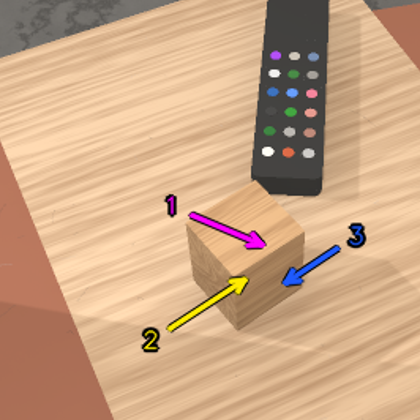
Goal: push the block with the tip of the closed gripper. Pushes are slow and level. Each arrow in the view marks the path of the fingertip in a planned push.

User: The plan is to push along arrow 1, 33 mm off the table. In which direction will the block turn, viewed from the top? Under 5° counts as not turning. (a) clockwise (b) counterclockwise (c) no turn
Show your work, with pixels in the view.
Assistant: The push goes from (192, 215) to (261, 244).
In the view, it goes mostly right.
The center of mass is at (246, 256). Projected to the push's height, it's at (246, 250).
The push's line passes above the center of mass.
Pushing right, above the center of mass, turns it clockwise.
Answer: a
